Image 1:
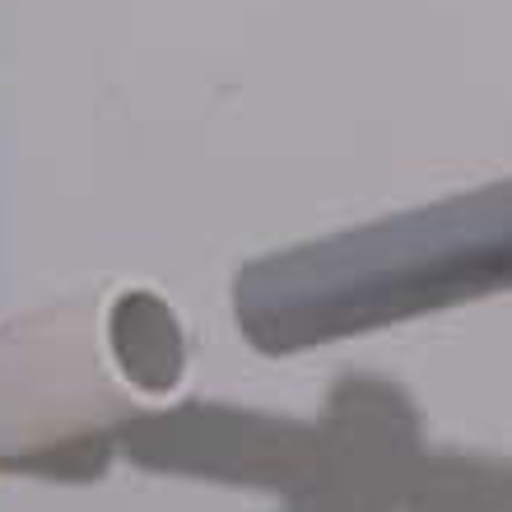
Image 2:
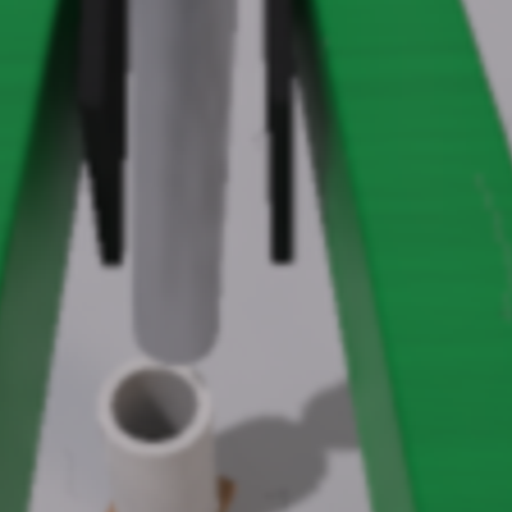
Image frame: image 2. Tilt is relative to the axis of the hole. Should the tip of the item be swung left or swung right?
It should be swung right.

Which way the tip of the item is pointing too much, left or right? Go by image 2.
It points too much to the left.

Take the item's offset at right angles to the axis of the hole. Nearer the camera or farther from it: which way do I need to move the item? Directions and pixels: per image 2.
Nearer the camera.

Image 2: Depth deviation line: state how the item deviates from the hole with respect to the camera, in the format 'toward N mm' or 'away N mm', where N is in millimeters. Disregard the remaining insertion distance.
away 2.4 mm

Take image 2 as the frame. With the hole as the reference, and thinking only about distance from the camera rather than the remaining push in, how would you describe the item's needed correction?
Closer to the camera

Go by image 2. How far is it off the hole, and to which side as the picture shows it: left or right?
3.2 mm to the right

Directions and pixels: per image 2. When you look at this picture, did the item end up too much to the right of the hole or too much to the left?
right
